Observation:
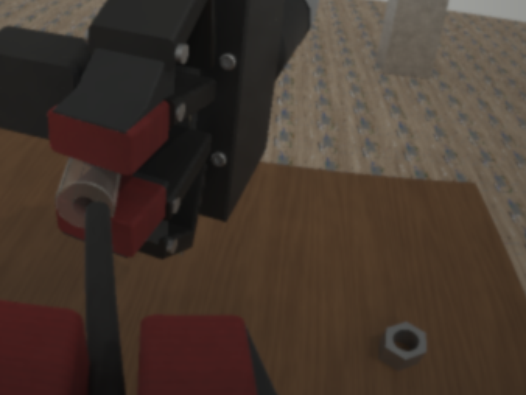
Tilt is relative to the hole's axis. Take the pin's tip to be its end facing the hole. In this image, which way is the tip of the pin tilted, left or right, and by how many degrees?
Left, 8 degrees

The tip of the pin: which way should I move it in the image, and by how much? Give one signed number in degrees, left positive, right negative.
-8°

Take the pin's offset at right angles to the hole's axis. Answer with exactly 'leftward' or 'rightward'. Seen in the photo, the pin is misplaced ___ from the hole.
rightward

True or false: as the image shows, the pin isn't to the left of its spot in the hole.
True

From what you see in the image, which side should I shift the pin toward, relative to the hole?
The left

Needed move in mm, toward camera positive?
-14.2 mm

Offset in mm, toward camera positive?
14.2 mm
